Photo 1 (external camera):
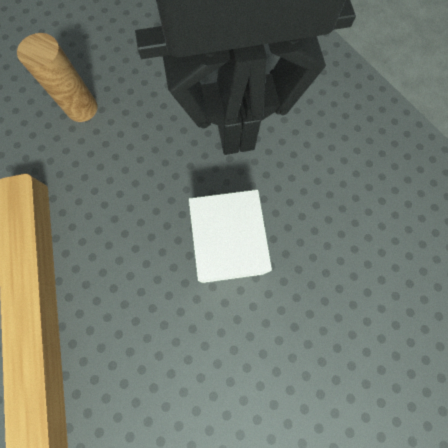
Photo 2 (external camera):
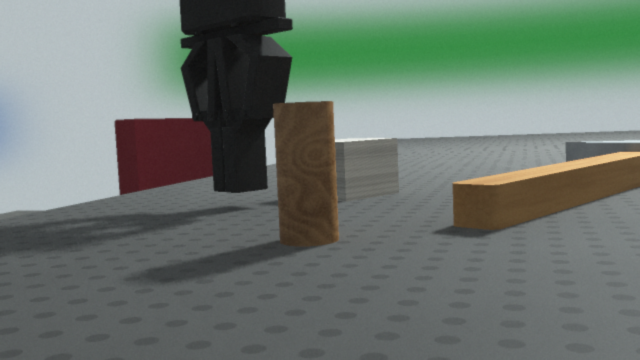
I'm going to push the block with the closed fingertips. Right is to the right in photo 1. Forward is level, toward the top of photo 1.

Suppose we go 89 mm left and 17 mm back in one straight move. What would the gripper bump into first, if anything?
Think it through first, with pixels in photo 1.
Path of the gripper's tip: (236, 137) to (108, 159)
Height above the table: 10 mm to 10 mm
Nothing is in the way.
Answer: Nothing
